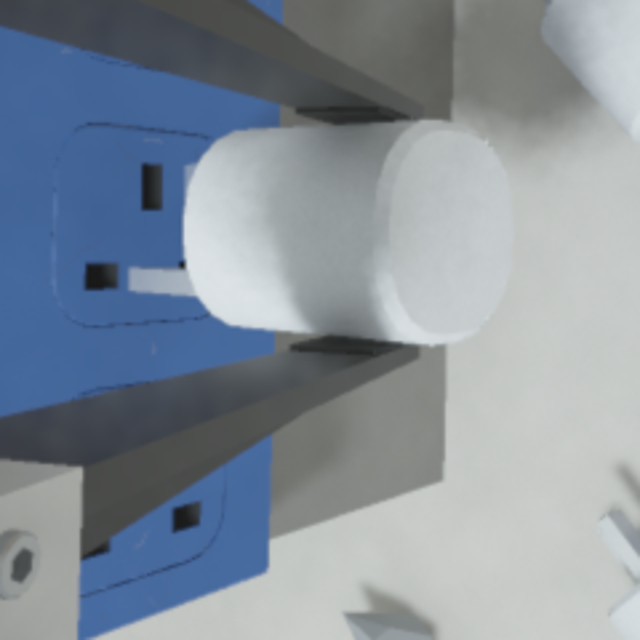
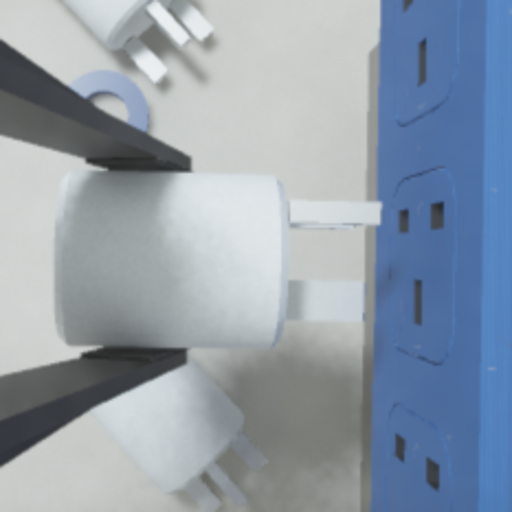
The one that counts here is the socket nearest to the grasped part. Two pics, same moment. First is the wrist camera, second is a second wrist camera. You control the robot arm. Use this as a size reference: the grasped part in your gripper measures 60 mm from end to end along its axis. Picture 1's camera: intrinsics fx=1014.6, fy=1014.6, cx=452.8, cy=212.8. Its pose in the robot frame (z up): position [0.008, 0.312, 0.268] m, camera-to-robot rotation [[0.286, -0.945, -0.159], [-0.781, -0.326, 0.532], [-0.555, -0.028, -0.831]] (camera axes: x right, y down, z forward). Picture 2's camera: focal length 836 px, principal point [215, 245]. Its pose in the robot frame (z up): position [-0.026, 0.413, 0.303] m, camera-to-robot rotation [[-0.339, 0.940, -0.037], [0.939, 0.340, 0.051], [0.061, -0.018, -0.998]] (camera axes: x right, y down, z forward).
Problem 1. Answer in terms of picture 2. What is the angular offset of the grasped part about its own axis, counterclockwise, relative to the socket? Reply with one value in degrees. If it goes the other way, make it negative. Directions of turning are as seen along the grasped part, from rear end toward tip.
0
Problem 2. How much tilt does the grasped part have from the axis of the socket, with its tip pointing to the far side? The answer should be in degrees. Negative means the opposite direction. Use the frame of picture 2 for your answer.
0
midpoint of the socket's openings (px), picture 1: [151, 225]
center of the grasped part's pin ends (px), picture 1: [190, 226]
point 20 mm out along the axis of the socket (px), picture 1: [223, 227]
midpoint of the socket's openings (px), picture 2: [418, 265]
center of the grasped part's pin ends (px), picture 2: [364, 264]
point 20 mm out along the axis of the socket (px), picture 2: [321, 263]
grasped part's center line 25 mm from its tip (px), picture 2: [240, 261]
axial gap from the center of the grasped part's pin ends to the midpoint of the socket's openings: 11.2 mm
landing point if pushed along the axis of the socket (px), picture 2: [418, 265]
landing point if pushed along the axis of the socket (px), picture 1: [151, 225]
